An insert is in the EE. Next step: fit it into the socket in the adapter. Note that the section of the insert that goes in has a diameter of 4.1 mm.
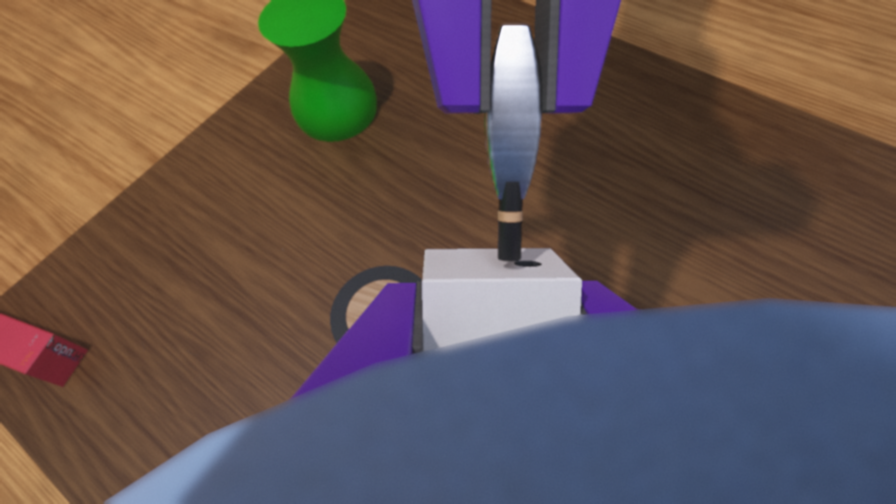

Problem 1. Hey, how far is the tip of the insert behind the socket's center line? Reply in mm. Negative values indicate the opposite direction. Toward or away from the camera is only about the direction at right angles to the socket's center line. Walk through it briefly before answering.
Tip at (509, 259), socket at (527, 263)
Gap along the axis ≈ 2.1 mm
Pushed straight in, it lands at (509, 270)
Its miss has a component of 7.6 px toward the viewer
Scale that way ≈ 1.39 px/mm
Offset = 7.6 / 1.39 = 5.5 mm
So: -5.5
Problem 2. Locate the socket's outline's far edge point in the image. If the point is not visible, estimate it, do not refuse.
(527, 260)
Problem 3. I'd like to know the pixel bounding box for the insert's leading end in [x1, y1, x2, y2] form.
[497, 256, 521, 261]
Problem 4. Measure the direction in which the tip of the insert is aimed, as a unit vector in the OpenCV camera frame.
[0.00, 0.97, 0.22]
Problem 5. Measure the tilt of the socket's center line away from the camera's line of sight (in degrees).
76°
